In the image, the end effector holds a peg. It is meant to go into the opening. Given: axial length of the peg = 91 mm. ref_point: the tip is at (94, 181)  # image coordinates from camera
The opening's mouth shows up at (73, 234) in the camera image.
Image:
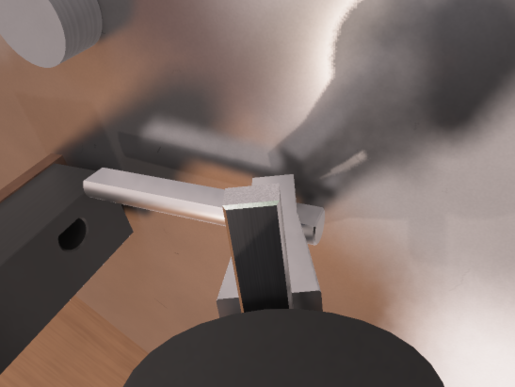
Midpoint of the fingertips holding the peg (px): (277, 214)
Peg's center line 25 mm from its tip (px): (147, 191)
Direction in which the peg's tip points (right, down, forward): [-0.93, -0.12, 0.34]
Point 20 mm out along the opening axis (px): (110, 244)
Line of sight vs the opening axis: 43°
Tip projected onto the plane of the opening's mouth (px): (80, 178)
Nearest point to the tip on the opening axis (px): (88, 238)
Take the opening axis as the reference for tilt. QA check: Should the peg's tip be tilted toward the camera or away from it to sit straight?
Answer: The tip should be tilted 6° away from the camera.
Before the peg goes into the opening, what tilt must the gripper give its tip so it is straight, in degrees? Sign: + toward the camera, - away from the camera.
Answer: -6°
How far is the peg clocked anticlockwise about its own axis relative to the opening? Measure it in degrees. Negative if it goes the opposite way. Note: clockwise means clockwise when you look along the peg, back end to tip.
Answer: -8
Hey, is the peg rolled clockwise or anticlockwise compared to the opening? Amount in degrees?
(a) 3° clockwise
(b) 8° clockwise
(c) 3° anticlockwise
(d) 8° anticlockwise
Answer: b
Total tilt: 6°
